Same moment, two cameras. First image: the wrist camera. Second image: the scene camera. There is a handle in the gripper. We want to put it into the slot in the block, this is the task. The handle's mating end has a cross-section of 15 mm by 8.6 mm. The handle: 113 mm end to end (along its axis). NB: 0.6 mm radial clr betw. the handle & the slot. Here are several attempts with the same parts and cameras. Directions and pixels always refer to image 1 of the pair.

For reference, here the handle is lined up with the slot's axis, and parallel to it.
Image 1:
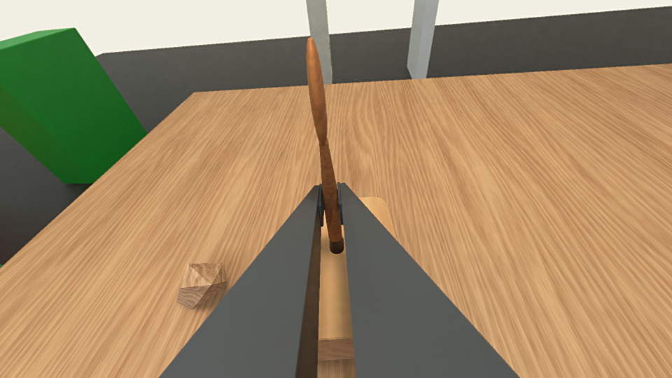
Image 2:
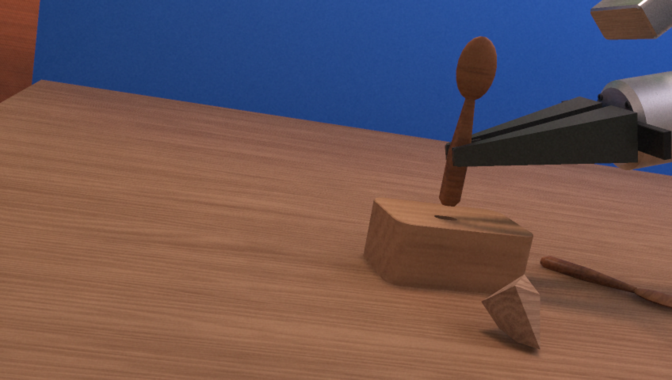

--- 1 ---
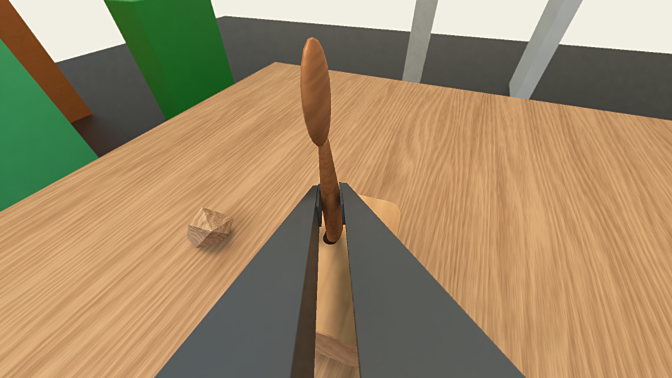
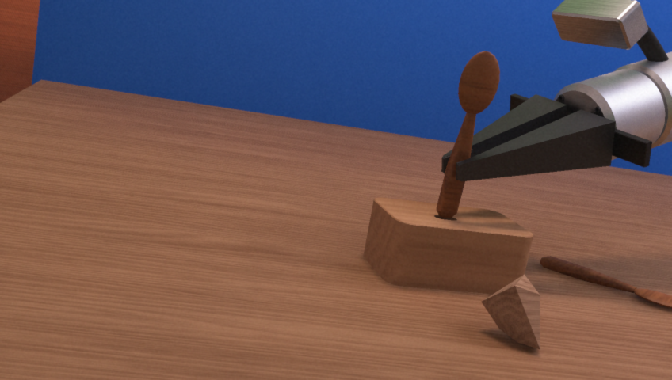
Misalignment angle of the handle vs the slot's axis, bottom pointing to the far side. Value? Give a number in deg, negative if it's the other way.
0

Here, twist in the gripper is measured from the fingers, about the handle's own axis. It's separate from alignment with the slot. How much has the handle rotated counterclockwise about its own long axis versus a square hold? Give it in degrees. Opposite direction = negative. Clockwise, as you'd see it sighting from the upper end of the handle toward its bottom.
-19

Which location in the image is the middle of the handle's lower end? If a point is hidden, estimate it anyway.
(335, 235)

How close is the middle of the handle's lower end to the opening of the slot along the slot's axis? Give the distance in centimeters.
0.04 cm
